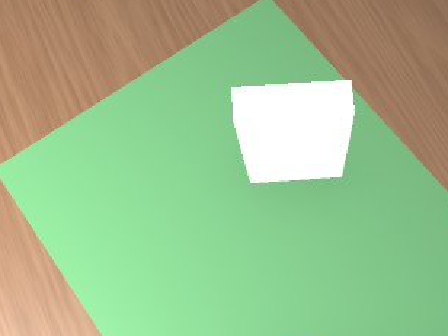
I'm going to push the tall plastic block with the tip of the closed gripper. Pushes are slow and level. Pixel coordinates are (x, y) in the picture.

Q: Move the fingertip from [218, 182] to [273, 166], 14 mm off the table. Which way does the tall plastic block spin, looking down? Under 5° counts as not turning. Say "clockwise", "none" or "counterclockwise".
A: none
